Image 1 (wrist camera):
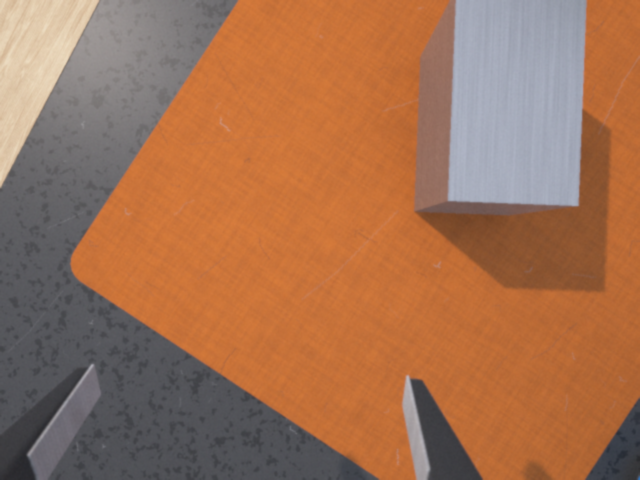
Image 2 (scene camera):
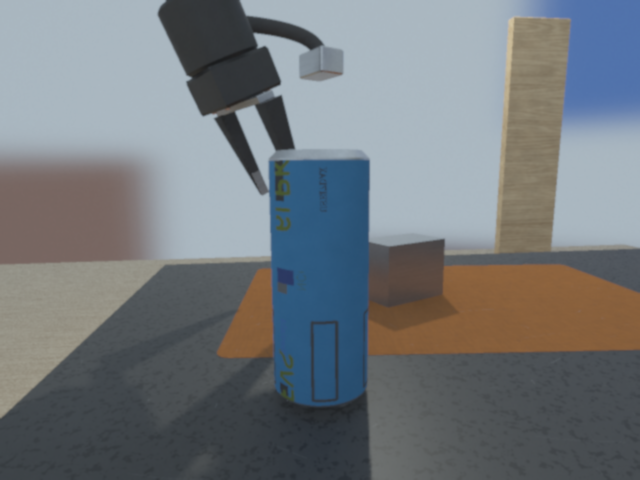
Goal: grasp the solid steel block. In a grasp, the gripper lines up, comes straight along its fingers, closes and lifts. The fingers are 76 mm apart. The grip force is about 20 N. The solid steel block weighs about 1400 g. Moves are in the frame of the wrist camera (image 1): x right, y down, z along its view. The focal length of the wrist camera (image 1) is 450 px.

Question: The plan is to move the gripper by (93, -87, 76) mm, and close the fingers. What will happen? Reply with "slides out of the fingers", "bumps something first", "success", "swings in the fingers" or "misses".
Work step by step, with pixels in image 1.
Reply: Open fingertips: (409, 113) and (592, 119)
Their height above the table: 22 mm
Way in: clear.
The fingers overlap it by 40 mm from their tips.
Width at the pads: 43 mm
Once gripped, the pads press on it head-on.
Weight: about 1400 g
Center of mass: (486, 119)
The pads can hold that.
Answer: success
